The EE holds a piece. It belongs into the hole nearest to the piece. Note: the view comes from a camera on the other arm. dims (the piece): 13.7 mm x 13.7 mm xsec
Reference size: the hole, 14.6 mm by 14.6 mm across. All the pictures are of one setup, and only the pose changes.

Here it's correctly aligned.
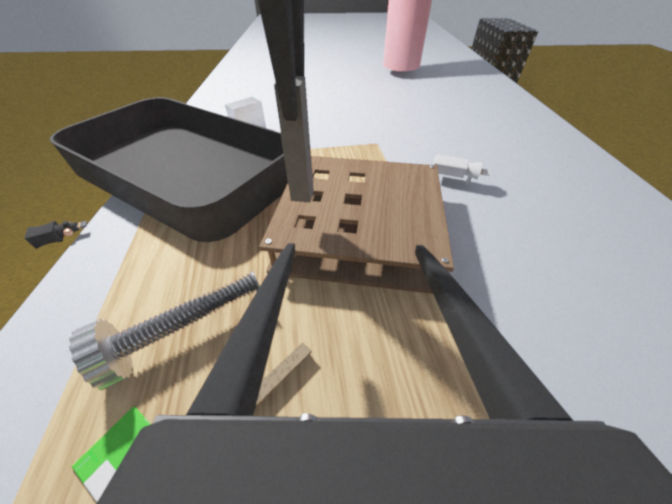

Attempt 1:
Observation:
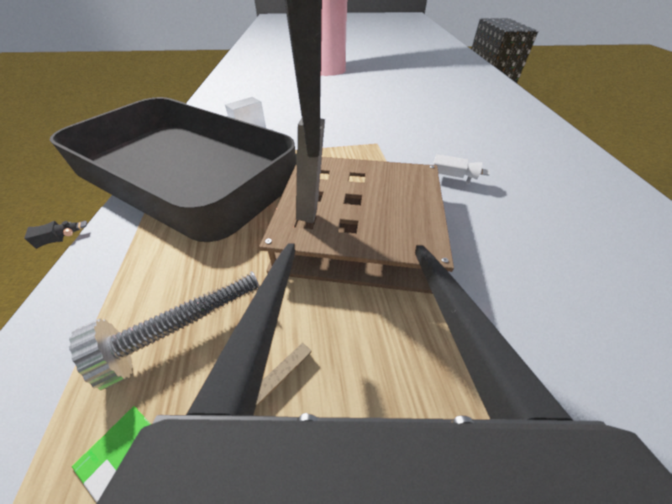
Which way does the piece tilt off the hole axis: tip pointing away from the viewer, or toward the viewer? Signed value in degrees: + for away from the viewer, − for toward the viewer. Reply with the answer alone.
2

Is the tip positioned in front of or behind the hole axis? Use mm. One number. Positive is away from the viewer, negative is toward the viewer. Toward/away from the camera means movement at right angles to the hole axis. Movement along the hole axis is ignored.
3.6

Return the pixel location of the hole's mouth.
(305, 221)

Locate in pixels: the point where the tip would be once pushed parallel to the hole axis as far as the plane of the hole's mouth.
(306, 218)
